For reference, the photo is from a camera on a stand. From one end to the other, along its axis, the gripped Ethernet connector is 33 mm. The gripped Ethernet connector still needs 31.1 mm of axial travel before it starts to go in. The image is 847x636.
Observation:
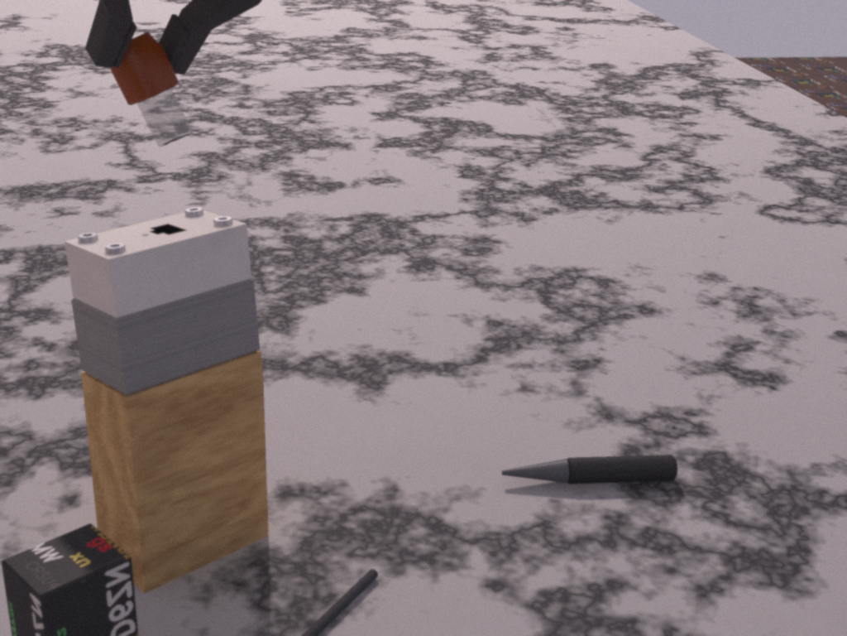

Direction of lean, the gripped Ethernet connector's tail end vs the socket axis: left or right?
Left

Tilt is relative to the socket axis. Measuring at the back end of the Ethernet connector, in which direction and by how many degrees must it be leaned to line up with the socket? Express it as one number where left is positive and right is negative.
-20.3°

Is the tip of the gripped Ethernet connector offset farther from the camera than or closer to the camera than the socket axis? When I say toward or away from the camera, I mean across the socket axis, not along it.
Closer

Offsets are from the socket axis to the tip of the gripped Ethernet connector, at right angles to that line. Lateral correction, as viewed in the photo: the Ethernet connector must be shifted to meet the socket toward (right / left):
Left

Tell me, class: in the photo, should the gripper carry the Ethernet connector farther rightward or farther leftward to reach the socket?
It should carry it farther leftward.

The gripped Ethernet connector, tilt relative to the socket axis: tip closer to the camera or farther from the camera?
Closer

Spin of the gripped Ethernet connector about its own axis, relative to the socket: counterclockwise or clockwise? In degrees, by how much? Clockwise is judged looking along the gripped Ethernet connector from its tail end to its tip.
0.0°
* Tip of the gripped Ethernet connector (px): [176, 139]
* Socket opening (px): [168, 229]
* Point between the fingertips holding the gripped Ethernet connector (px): [136, 61]
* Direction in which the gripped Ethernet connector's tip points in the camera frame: [0.39, 0.87, 0.30]
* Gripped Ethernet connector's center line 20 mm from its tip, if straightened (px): [169, 74]
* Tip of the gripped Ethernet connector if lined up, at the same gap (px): [157, 135]
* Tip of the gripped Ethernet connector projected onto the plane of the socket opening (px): [186, 234]
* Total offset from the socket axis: 9.8 mm
